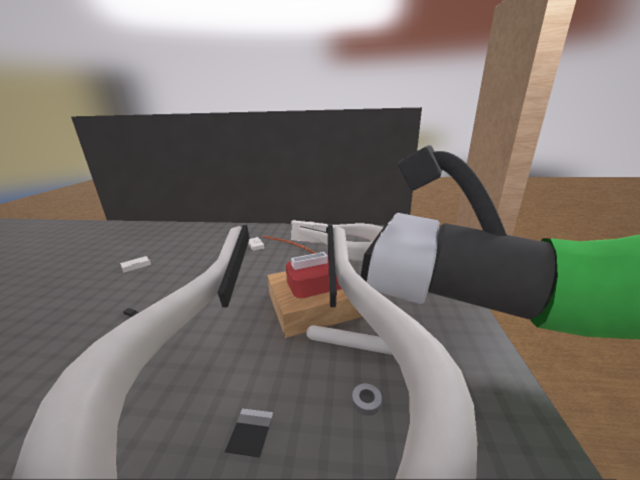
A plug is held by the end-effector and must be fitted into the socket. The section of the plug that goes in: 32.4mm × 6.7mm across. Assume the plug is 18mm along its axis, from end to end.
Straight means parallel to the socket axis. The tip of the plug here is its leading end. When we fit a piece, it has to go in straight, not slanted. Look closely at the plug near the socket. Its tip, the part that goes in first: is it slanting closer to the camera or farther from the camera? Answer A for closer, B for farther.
A
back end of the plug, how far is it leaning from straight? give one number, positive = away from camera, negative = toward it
+7.4°
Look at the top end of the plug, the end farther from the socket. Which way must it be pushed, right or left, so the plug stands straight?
Left
